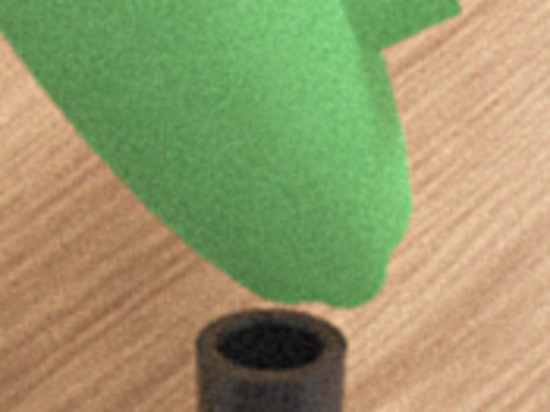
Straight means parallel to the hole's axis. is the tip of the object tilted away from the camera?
yes

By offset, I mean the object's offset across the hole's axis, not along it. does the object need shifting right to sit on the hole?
no

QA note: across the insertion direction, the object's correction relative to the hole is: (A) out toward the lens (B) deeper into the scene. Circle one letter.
A

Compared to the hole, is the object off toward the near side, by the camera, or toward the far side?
Toward the far side, 1.6 mm.

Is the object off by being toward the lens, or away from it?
Away from the lens, 1.6 mm.

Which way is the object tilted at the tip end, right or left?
Right

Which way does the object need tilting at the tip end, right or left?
Left
